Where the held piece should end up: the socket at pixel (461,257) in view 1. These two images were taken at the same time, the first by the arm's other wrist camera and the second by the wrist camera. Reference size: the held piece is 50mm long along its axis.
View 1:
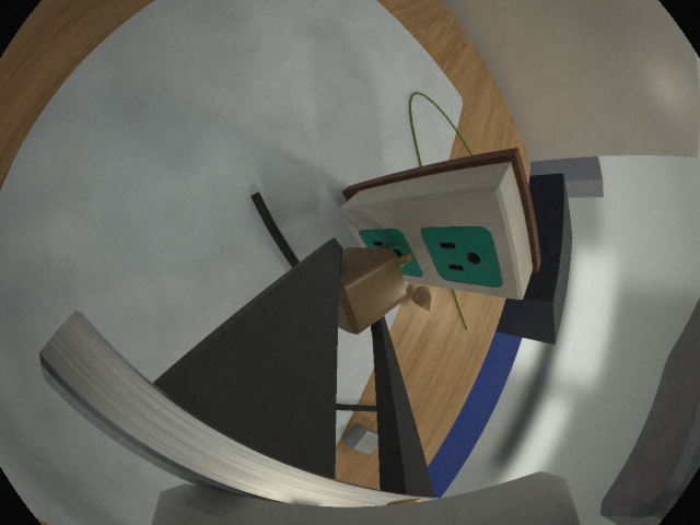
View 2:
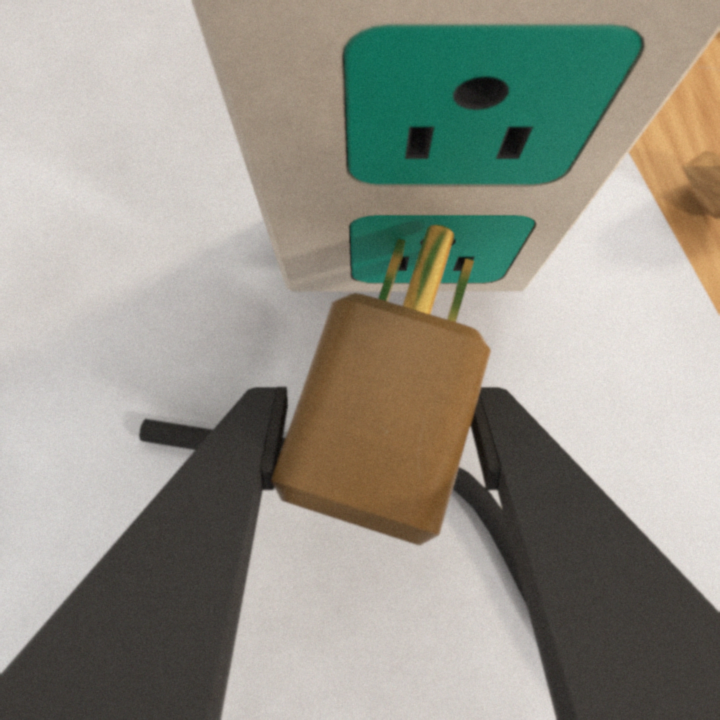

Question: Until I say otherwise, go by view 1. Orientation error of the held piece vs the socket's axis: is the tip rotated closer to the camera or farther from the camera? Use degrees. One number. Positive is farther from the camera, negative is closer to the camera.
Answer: +12
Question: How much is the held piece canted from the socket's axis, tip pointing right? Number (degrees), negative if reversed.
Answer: +13
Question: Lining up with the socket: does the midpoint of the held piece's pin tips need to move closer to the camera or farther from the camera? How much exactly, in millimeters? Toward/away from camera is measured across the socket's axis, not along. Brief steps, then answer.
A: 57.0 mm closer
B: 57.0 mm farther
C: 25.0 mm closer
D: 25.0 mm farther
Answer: View 1: tip at (400, 255), socket at (461, 257)
View 2: tip at (437, 243), socket at (472, 121)
Let g be the gap along the axis, d the offset away from view 1's camera, and s the offset to the right in view 1
s ≈ -23.8 mm
In view 1 it looks 15.5 mm out along the axis: 0.76 g + 0.64 d + 0.09 s = 15.5
In view 2 it looks -7.0 mm across the axis (right is positive): 0.53 d + 0.85 s = -7.0
Solving: g = 2.2 mm, d = 25.0 mm
Answer: C
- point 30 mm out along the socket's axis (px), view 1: (428, 310)
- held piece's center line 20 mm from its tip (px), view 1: (373, 272)
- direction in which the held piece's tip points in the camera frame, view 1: [0.76, -0.40, 0.51]
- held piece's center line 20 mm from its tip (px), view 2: (404, 348)
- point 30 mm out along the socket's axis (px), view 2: (482, 352)
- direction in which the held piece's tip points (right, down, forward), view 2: [0.30, -0.93, 0.21]
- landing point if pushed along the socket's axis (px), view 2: (437, 232)
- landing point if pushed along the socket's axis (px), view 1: (403, 252)
